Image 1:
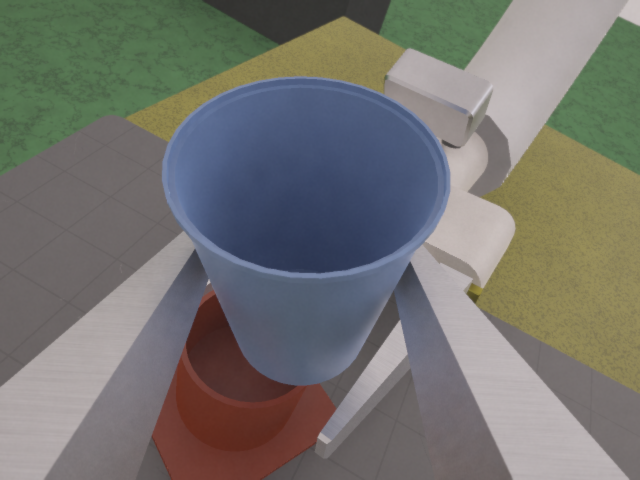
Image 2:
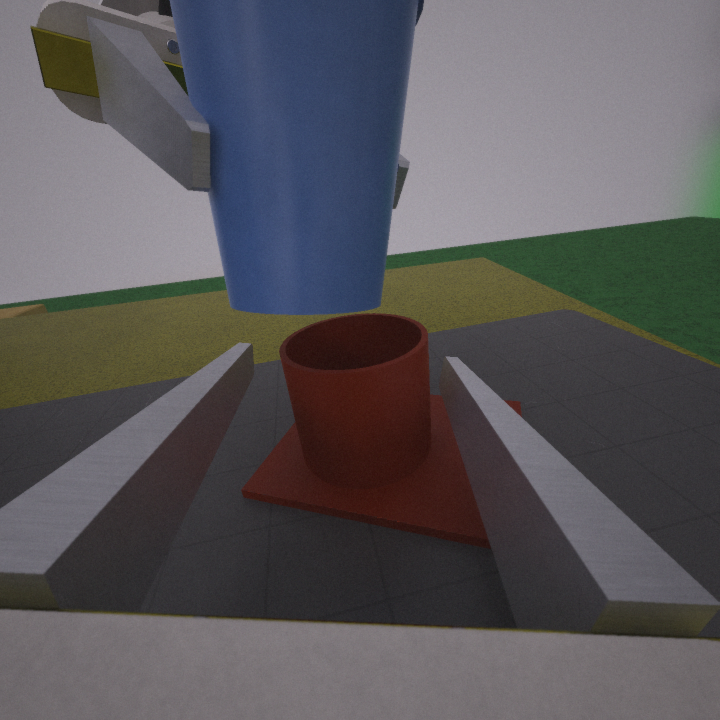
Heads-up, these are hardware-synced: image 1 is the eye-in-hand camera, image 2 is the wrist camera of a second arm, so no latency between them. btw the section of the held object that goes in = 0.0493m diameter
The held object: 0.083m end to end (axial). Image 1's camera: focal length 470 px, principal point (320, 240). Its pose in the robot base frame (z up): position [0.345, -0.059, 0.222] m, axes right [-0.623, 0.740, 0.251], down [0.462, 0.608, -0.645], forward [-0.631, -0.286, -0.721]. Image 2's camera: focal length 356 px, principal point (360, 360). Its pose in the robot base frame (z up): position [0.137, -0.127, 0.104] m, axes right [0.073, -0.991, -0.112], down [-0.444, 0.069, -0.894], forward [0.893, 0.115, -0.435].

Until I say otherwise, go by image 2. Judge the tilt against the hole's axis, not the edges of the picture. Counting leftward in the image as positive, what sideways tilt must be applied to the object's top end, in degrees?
8°
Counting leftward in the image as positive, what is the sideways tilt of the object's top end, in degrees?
-8°
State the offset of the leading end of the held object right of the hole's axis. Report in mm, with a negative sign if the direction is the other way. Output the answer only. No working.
-14.1
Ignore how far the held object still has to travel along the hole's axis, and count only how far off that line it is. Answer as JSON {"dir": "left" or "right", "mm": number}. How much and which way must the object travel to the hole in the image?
{"dir": "right", "mm": 14.1}
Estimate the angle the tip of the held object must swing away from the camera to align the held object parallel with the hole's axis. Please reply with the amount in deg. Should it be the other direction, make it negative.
9
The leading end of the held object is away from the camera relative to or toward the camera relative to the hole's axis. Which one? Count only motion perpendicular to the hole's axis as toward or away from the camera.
Toward
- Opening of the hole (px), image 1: (252, 339)
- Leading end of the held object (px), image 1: (301, 322)
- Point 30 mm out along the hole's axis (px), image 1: (264, 297)
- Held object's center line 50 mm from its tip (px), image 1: (304, 241)
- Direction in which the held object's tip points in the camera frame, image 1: [-0.05, 0.61, 0.79]
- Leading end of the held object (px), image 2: (307, 303)
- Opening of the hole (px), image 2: (353, 338)
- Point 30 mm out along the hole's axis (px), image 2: (342, 257)
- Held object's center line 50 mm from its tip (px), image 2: (302, 135)
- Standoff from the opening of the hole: 17.9 mm
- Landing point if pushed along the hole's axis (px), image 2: (316, 351)
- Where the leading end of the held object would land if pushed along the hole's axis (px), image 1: (291, 344)
